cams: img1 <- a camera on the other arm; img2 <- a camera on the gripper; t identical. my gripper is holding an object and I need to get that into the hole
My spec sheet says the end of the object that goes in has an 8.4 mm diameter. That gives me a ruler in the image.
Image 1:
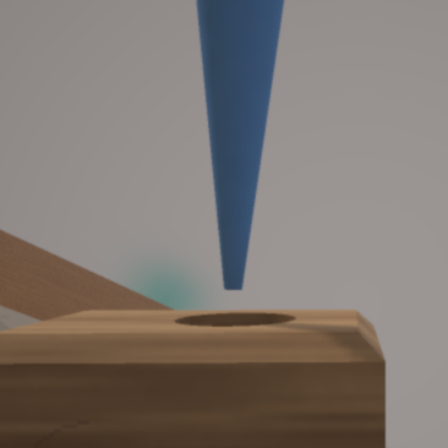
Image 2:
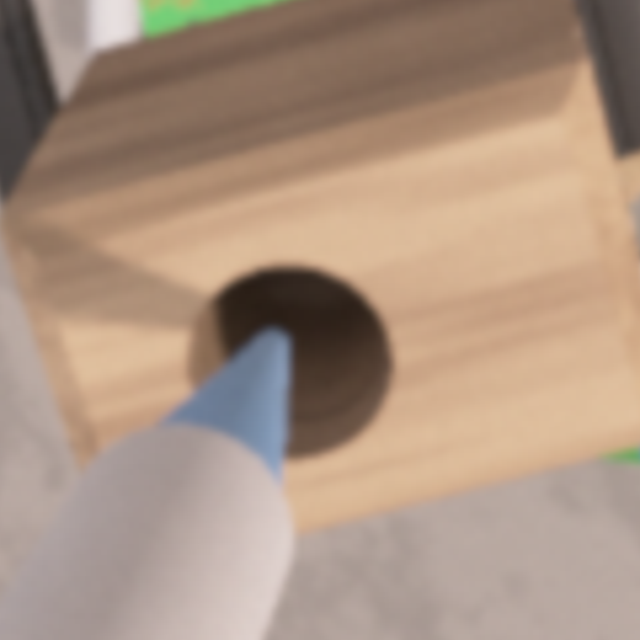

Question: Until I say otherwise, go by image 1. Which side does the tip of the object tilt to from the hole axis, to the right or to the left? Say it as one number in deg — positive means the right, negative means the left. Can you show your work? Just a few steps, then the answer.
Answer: Tip at (233, 289)
20 mm back along its center line: (238, 62)
If it were straight, that would be at (228, 66)
The difference has a component of 10.2 px to the right
At about 11.52 px/mm, that's 10.2 / 11.52 = 0.9 mm
Its tail end leans asin(0.9 / 20) = 3° that way, so its tip points to the left
Final answer: -3
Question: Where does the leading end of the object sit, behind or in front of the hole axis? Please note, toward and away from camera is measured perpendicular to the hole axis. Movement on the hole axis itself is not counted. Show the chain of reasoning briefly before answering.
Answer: Image 1: tip at (233, 289), hole at (236, 318)
Image 2: tip at (273, 346), hole at (289, 363)
Let g be the gap along the axis, d the offset away from image 1's camera, and s the offset to the right in image 1
s ≈ -0.2 mm
In image 1 it looks 2.8 mm out along the axis: 0.99 g + 0.11 d = 2.8
In image 2 it looks -0.8 mm out along the axis: 0.33 g + 0.77 d + 0.55 s = -0.8
Solving: g = 3.1 mm, d = -2.2 mm
Final answer: in front
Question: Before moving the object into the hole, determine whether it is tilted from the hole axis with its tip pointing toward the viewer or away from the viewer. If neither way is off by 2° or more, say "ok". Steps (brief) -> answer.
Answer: Tip at (233, 289)
20 mm back along its center line: (238, 62)
If it were straight, that would be at (228, 66)
The difference has a component of 5.0 px toward the viewer
At about 3.25 px/mm, that's 5.0 / 3.25 = 1.5 mm
Its tail end leans asin(1.5 / 20) = 4° that way, so its tip points away from the viewer
Final answer: away
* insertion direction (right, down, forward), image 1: [0.00, 1.00, 0.09]
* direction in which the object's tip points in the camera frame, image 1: [-0.06, 0.99, 0.16]
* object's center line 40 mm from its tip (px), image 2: (139, 614)
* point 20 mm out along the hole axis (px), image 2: (267, 496)
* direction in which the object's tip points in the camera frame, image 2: [0.10, -0.22, 0.97]
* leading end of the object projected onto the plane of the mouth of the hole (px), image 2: (276, 328)
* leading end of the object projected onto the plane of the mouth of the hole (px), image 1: (233, 321)
